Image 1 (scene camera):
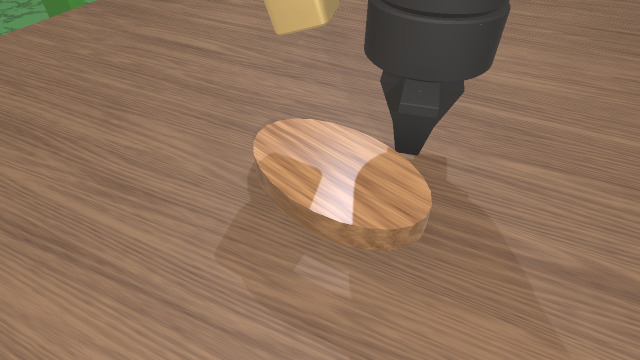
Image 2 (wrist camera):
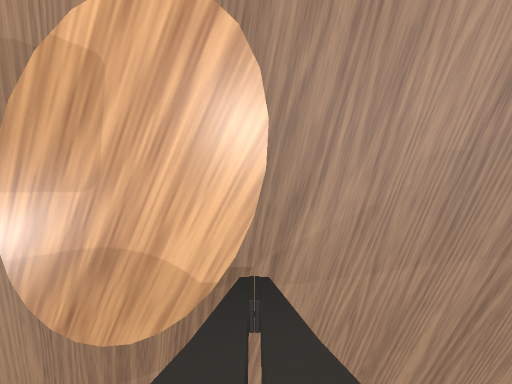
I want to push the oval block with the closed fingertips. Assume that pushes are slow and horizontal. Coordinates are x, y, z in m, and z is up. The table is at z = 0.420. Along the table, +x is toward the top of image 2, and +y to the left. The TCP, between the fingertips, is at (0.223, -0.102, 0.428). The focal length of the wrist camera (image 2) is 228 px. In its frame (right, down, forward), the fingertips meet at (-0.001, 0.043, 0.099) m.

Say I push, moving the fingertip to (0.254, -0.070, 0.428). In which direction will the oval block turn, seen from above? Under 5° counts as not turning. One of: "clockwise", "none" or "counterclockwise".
none
